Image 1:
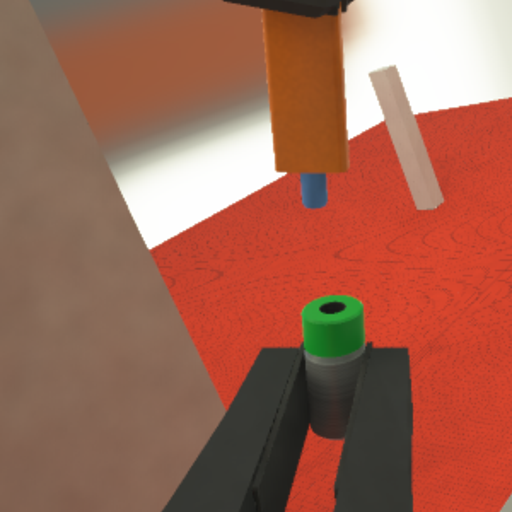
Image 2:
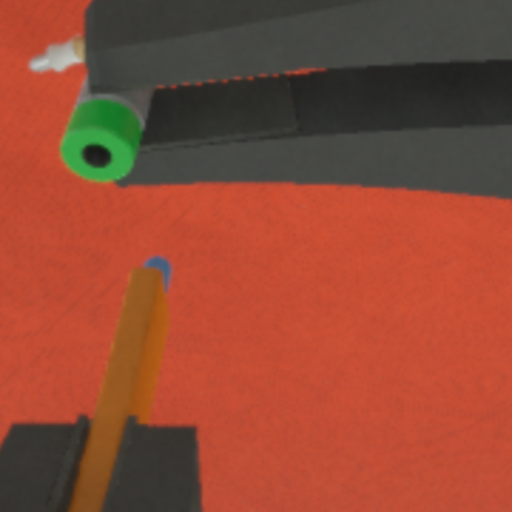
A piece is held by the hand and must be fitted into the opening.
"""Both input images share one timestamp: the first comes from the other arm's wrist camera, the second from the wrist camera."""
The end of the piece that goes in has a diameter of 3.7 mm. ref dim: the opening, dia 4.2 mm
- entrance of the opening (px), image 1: (332, 307)
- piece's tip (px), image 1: (315, 205)
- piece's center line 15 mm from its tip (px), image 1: (308, 105)
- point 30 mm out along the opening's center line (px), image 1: (321, 140)
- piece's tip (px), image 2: (158, 264)
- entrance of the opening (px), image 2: (96, 155)
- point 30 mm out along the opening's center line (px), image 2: (46, 310)
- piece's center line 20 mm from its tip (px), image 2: (129, 389)
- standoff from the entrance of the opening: 23 mm
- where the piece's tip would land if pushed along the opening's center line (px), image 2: (186, 148)
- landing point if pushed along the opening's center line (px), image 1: (325, 347)
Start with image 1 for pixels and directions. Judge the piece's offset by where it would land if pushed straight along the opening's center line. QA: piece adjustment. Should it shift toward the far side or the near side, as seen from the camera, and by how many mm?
Far side, 13 mm
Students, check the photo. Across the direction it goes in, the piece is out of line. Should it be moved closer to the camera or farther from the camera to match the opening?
Farther
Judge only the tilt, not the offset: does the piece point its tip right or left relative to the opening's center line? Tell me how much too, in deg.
0.0 deg
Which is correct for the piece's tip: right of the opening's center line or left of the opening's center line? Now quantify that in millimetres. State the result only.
2 mm left
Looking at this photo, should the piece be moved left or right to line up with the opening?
It should be moved right.
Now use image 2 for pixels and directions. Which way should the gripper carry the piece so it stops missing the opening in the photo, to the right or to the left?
It should carry it to the left.
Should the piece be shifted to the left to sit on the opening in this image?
Yes
